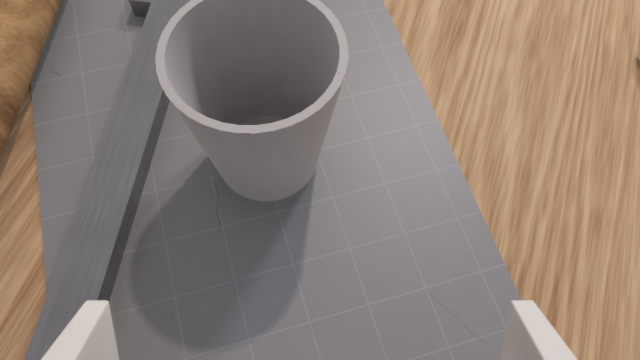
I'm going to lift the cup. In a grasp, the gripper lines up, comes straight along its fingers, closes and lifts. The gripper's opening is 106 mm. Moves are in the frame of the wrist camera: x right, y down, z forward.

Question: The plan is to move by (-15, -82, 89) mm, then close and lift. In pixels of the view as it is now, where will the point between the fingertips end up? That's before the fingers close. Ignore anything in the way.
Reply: (280, 90)

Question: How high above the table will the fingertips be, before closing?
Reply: 61 mm

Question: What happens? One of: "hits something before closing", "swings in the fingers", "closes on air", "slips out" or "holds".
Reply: holds

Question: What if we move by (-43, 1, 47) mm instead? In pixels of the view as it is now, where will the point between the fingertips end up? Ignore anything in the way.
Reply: (193, 302)
